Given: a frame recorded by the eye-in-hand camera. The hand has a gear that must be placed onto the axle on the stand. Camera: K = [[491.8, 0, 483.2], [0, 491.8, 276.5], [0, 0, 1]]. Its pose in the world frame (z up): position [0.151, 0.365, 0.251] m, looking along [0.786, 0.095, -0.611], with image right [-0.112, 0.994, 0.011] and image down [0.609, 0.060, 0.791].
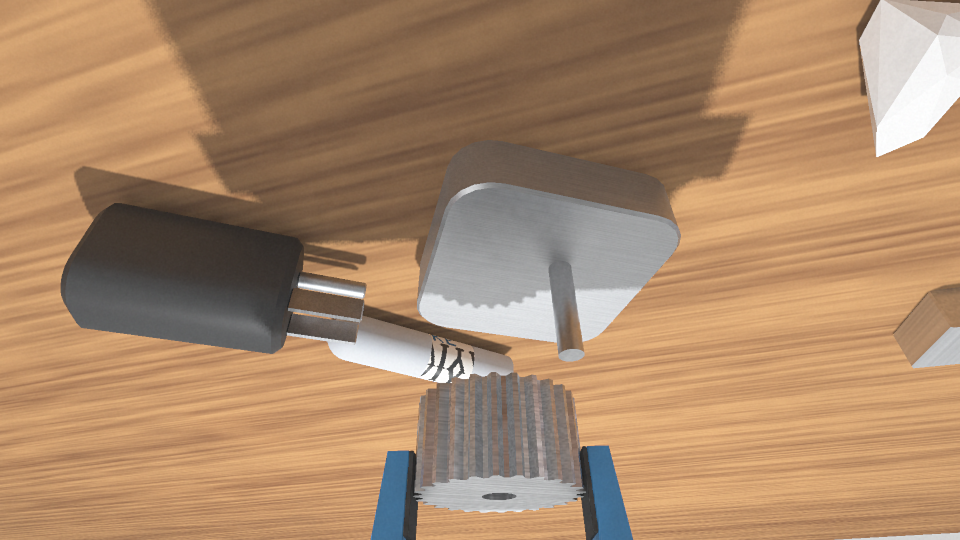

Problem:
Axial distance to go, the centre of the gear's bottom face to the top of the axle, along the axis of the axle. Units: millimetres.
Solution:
7.8 mm
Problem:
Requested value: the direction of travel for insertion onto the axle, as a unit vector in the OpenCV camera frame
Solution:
[-0.01, -0.79, 0.61]
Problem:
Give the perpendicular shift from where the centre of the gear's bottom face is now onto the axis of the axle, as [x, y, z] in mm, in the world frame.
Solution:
[-10.2, 15.8, 0.0]
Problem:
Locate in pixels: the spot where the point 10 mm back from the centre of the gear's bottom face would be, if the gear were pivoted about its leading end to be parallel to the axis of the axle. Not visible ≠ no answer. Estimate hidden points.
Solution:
(497, 448)
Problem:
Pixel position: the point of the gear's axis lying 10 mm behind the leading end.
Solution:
(497, 449)
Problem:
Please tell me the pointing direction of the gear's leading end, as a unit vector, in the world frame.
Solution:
[-0.04, -0.01, -1.00]
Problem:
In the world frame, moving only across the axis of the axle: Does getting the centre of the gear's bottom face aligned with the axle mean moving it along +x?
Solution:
no
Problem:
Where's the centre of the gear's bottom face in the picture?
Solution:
(496, 404)
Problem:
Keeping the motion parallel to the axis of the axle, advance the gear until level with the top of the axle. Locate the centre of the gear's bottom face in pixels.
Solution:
(495, 373)
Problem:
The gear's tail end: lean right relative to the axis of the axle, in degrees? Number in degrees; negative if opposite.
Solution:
0
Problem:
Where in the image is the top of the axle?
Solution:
(571, 355)
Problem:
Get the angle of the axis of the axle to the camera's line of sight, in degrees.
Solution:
62
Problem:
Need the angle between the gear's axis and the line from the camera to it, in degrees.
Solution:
69
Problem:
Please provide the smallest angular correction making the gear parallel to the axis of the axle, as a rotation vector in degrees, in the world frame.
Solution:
[0, -2, 0]
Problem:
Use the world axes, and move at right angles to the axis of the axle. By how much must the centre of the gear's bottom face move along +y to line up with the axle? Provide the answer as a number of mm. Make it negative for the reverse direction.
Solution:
15.8
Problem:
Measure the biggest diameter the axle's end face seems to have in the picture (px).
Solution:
26
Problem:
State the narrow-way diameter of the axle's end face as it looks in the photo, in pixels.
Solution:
12
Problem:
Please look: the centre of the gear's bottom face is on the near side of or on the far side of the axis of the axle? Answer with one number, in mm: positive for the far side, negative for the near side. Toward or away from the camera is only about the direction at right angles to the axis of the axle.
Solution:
6.4
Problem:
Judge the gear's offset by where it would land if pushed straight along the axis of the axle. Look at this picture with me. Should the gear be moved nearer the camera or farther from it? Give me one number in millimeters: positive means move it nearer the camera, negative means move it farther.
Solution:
+6.4 mm
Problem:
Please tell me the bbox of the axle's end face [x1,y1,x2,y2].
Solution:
[558, 349, 584, 361]
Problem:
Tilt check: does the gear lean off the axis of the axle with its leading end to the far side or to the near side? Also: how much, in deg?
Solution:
2° to the near side
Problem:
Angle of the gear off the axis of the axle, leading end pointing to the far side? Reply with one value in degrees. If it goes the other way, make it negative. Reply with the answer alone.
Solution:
-2
